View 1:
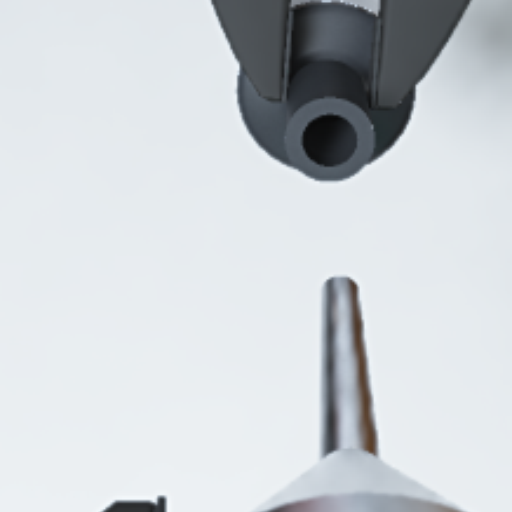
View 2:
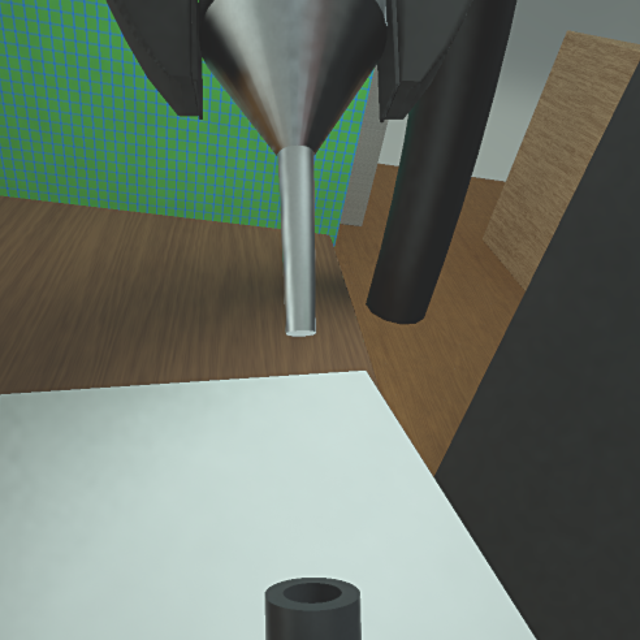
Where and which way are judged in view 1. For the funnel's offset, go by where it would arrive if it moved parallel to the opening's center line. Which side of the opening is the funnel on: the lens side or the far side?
the far side
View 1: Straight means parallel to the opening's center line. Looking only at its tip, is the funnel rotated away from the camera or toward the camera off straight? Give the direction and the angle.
Toward the camera, 3°
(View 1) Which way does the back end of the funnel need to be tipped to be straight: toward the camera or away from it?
The back end needs to be tipped toward the camera.
